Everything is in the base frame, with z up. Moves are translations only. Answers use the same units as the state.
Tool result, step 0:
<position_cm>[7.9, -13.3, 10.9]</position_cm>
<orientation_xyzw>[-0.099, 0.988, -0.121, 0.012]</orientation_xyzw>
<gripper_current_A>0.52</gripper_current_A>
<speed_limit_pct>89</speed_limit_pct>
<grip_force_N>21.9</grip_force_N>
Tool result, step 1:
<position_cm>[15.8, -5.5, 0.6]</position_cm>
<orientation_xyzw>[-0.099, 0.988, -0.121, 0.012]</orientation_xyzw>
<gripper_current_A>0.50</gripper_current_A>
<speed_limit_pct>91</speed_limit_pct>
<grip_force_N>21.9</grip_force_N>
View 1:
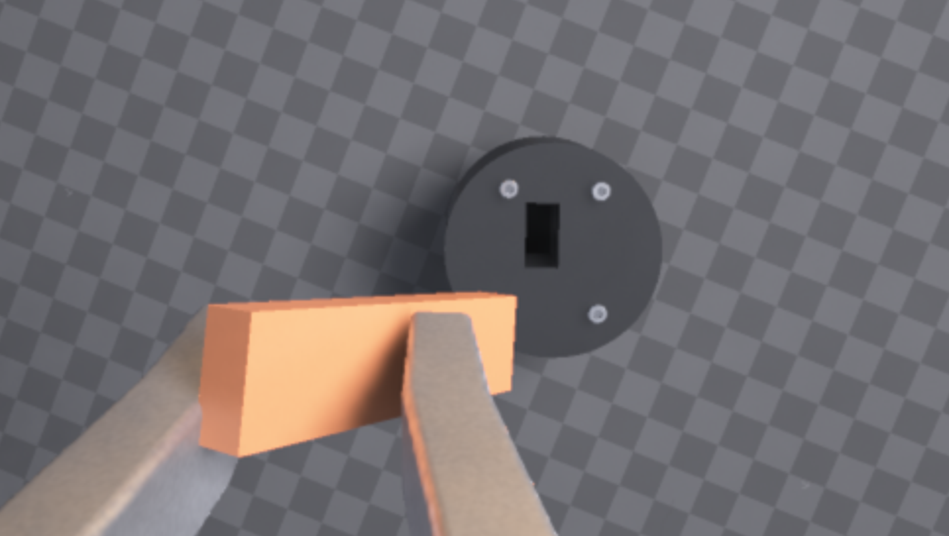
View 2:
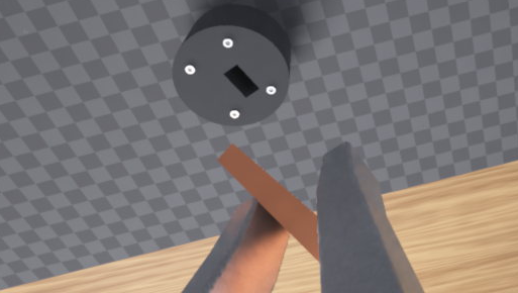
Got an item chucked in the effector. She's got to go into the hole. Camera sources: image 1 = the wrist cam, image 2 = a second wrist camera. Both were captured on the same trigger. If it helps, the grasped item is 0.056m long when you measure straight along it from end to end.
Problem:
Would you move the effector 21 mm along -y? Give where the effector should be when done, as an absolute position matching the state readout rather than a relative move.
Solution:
[15.8, -7.6, 0.6]
